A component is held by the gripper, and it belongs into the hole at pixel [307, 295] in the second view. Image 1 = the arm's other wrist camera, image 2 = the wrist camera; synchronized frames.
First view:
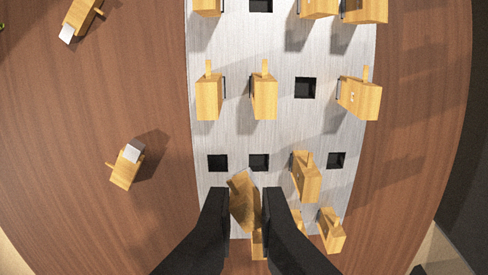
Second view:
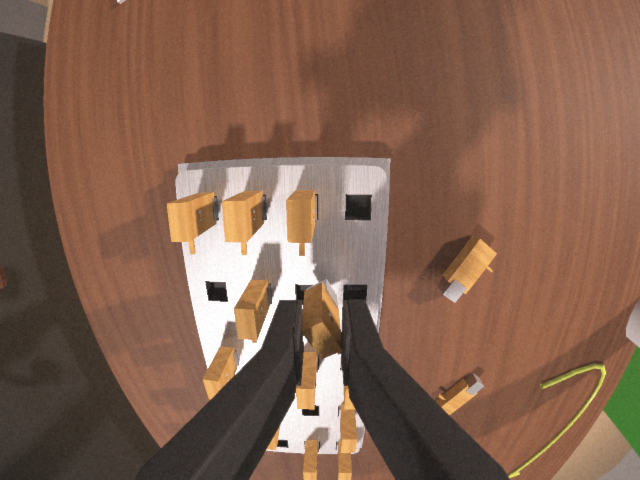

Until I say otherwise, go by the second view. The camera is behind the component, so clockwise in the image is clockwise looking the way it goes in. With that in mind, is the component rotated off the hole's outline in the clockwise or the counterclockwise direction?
It's rotated off in the counterclockwise direction.

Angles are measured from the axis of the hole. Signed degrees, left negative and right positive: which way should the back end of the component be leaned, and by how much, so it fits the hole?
-2°

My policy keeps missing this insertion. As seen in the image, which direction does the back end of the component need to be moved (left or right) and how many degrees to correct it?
Left, 2 degrees

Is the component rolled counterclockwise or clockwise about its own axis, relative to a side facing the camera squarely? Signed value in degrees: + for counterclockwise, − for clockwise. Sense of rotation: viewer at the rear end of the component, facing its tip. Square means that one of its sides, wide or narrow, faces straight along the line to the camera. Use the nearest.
+29

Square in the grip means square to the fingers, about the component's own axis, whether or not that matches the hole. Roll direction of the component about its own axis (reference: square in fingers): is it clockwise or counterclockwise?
Counterclockwise

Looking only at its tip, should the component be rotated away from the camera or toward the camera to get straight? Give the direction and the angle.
Away from the camera, 3°

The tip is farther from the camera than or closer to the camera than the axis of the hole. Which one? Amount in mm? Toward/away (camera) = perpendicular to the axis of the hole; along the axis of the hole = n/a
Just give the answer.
Closer, 6 mm

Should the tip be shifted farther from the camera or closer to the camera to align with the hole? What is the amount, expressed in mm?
Farther, 6 mm
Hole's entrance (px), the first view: (258, 163)
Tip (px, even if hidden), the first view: (245, 177)
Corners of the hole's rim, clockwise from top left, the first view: (248, 154), (269, 153), (268, 171), (248, 171)
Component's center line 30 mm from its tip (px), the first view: (246, 211)
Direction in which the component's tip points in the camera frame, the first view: [0.01, -0.34, 0.94]
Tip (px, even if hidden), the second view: (322, 291)
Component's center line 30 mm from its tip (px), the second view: (322, 332)
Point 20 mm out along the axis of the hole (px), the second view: (303, 316)
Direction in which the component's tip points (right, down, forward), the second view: [0.01, -0.34, 0.94]
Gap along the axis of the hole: 7 mm
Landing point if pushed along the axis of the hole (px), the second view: (322, 285)
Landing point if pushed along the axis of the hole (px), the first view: (245, 171)

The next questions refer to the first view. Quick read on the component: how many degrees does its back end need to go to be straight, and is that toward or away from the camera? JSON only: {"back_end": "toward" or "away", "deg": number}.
{"back_end": "away", "deg": 3}

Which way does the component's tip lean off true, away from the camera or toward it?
Away
